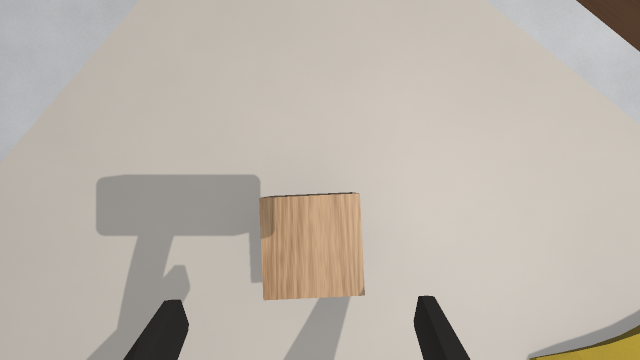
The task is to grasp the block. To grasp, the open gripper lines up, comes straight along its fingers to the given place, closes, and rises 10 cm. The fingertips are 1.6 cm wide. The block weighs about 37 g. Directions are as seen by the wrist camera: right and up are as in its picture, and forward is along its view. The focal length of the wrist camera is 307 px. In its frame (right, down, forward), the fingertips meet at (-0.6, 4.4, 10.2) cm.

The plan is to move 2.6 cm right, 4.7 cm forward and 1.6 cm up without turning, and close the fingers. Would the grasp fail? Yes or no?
Yes

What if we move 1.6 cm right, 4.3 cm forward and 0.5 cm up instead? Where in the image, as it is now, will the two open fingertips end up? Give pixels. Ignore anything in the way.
(259, 263) and (421, 261)

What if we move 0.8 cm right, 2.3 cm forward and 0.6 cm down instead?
(229, 301) and (418, 298)

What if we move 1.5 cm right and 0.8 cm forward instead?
(237, 303) and (452, 299)

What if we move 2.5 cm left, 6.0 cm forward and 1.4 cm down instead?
(188, 290) and (334, 287)

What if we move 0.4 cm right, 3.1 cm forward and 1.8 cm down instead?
(226, 322) and (403, 319)

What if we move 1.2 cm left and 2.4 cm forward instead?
(181, 287) and (368, 284)

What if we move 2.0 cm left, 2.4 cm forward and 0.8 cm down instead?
(162, 307) and (348, 304)

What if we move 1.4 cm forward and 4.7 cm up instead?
(201, 172) and (404, 169)
